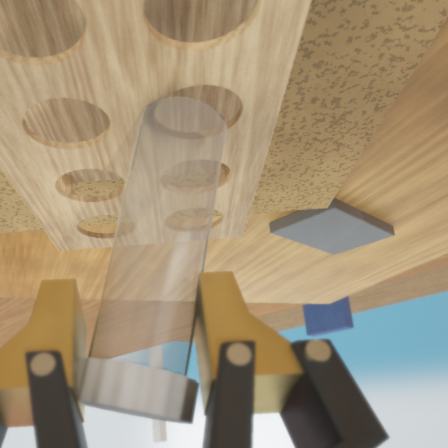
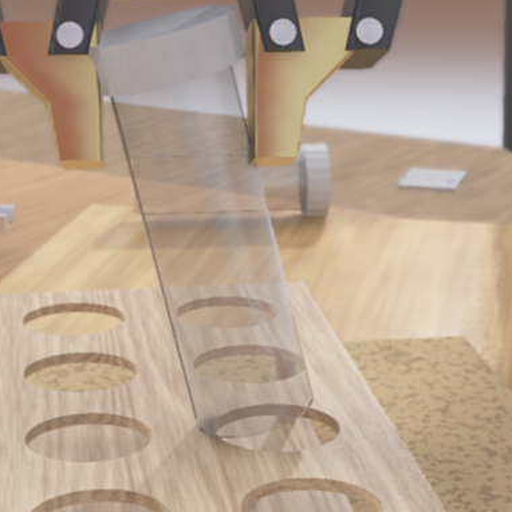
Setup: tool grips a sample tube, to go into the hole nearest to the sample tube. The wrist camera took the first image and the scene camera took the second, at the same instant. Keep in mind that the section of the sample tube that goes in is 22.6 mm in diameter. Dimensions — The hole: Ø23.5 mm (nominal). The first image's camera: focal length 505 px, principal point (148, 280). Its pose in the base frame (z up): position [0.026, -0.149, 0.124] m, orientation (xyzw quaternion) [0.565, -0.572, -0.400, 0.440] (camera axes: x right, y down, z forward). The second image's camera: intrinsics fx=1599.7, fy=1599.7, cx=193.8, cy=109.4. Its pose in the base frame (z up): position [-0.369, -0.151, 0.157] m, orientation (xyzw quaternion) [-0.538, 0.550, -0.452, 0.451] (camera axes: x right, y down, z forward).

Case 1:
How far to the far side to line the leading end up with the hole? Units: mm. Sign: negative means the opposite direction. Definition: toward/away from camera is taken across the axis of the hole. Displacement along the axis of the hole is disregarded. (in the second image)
0

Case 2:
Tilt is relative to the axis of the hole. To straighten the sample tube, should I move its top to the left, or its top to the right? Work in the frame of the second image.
Top to the right

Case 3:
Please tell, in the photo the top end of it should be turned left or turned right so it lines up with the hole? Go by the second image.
right
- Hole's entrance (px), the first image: (197, 114)
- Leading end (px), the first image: (183, 122)
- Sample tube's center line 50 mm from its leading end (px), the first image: (149, 304)
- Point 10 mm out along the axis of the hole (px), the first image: (201, 147)
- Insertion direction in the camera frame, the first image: [-0.05, -0.95, 0.29]
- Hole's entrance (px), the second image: (276, 427)
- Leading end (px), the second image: (255, 413)
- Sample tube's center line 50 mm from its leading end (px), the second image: (190, 159)
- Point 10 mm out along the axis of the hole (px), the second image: (276, 375)
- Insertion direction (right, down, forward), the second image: [0.01, 0.98, 0.18]
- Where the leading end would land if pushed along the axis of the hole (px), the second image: (255, 426)
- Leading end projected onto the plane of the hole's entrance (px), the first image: (183, 114)

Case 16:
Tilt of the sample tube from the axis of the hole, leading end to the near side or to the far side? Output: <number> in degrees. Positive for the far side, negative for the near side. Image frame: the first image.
+2

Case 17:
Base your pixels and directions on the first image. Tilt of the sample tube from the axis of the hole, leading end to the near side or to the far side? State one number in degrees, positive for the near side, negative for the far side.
-2

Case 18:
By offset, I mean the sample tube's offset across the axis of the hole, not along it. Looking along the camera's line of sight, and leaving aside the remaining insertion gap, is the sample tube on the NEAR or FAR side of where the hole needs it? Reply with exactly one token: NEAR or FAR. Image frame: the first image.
NEAR

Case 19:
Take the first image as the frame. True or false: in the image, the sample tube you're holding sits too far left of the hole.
True
